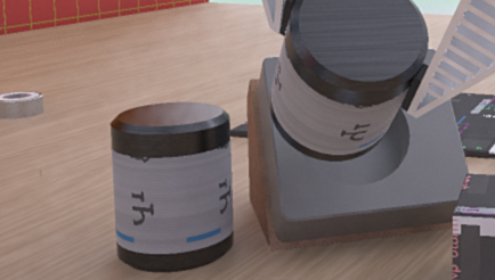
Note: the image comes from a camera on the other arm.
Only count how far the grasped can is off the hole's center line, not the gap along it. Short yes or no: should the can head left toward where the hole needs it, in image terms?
No
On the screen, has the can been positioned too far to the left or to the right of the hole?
It has been positioned too far to the left.
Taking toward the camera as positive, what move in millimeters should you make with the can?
-11.9 mm
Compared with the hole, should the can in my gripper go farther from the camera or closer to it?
It should go farther from the camera.
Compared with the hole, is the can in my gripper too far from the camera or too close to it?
It's too close to the camera.
